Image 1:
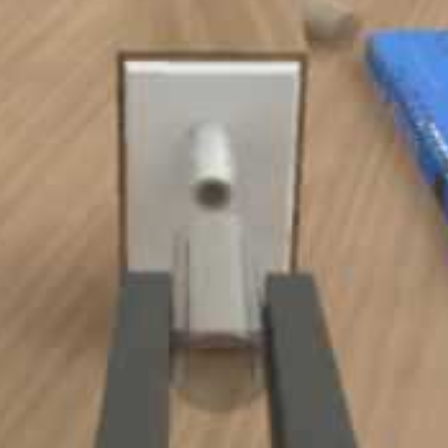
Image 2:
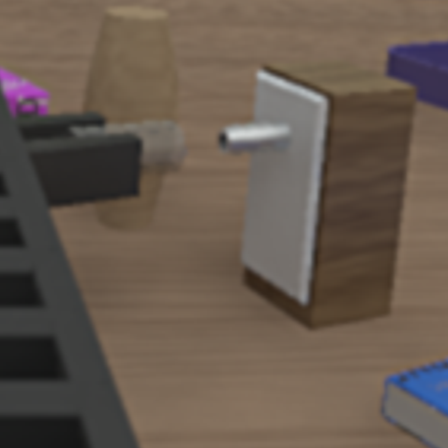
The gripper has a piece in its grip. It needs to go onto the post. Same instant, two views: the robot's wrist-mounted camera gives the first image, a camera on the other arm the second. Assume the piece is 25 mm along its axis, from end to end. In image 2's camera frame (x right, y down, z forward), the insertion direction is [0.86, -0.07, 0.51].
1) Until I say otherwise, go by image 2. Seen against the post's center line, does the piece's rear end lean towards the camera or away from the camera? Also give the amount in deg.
0°
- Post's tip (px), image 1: (212, 194)
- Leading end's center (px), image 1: (214, 247)
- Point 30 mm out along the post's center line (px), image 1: (218, 326)
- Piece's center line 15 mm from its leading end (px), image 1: (217, 317)
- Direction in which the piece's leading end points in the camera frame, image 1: [0.00, -0.40, 0.92]
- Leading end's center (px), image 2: (173, 146)
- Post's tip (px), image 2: (223, 141)
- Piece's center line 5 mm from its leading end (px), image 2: (153, 148)
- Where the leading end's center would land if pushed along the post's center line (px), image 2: (223, 141)
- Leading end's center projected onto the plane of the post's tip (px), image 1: (212, 194)
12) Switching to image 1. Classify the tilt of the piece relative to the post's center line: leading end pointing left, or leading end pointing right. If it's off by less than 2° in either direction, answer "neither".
neither
